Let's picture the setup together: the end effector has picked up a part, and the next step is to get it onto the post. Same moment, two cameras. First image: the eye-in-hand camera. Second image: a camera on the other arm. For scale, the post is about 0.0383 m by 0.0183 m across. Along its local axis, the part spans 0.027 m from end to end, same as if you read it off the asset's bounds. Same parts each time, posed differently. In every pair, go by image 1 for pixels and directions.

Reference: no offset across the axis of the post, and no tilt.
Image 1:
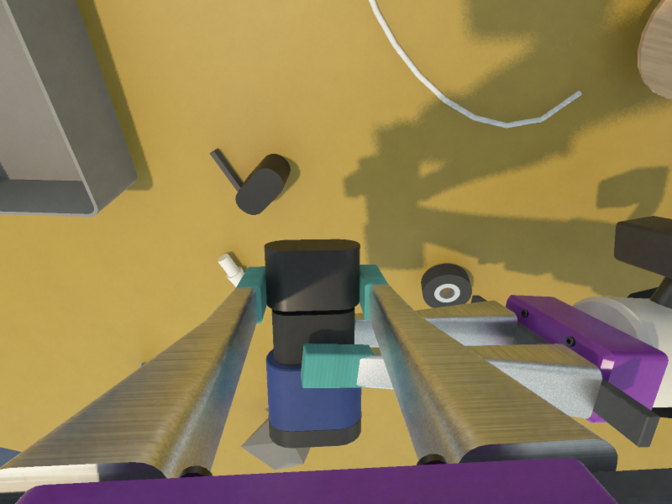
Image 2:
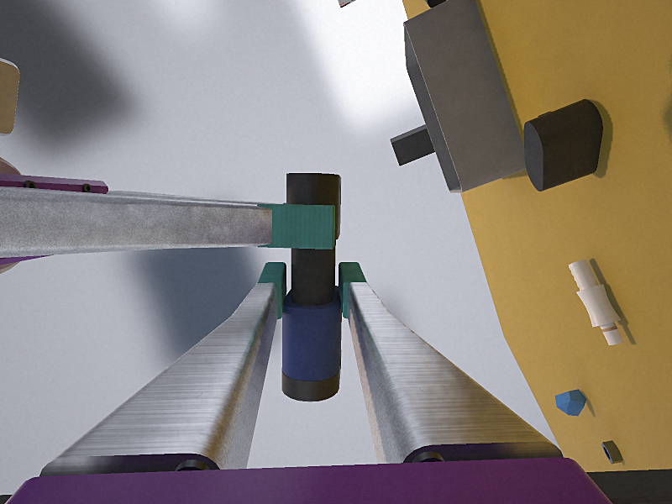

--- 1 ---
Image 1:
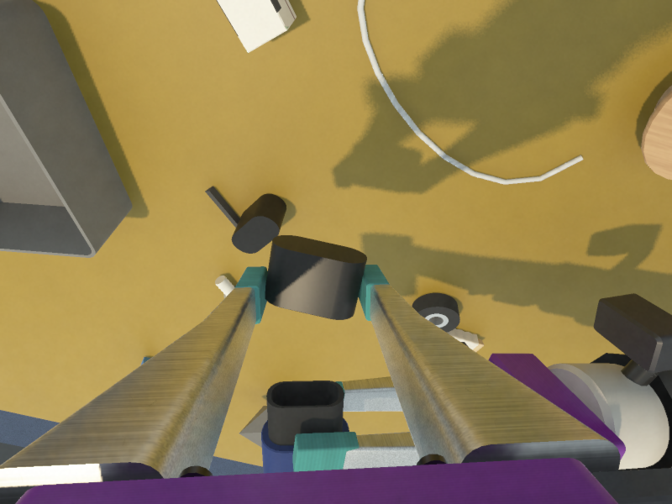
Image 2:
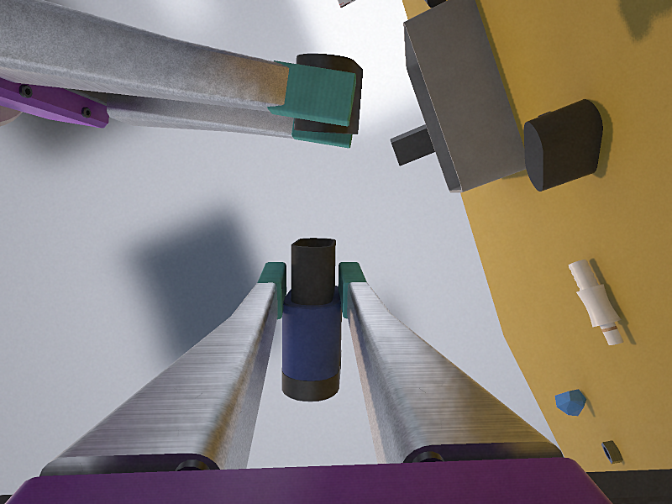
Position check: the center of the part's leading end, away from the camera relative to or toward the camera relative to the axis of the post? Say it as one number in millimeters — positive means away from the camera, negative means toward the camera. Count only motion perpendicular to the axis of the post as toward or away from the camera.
5.4
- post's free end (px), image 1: [305, 393]

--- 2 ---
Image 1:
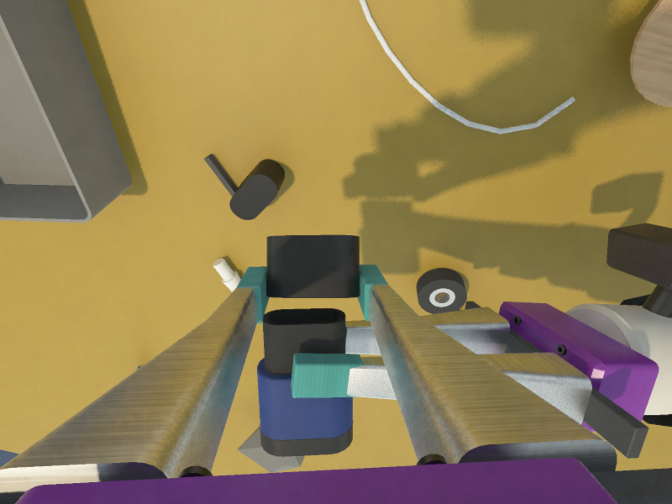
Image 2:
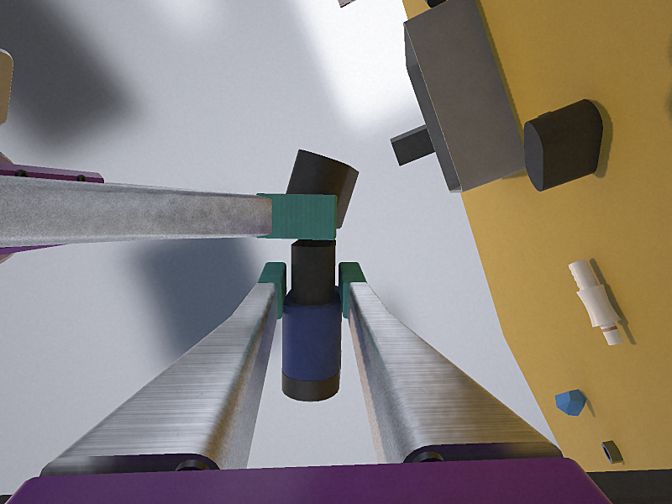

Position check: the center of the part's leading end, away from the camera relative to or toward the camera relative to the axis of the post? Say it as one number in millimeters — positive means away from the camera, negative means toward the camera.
-0.7
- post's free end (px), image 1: [304, 316]

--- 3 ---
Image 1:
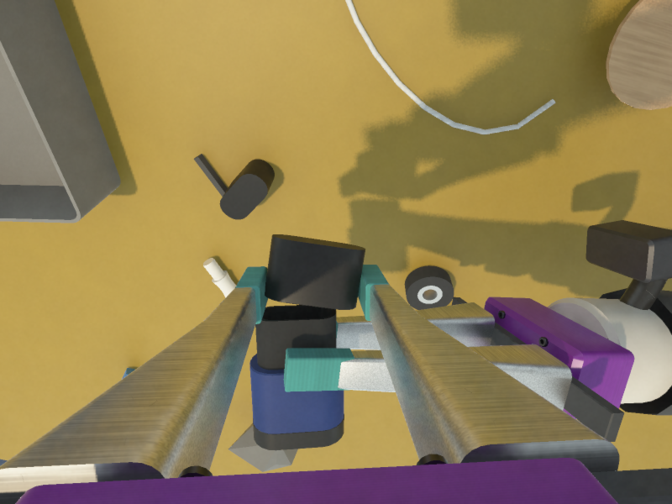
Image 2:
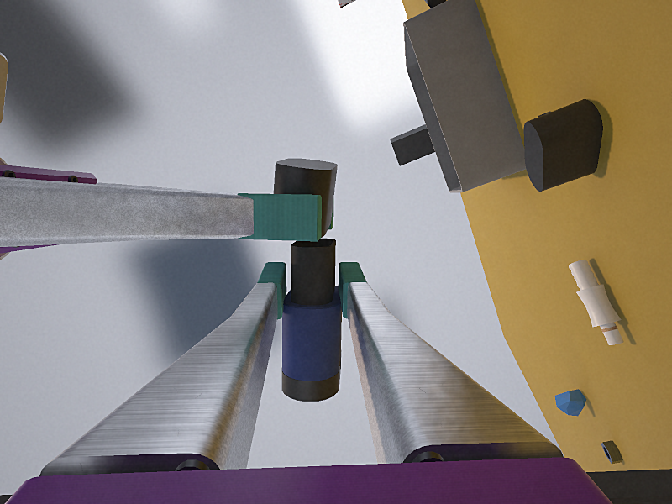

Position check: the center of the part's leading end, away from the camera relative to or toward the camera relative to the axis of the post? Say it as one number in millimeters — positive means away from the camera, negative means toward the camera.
-4.6
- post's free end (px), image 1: [296, 312]
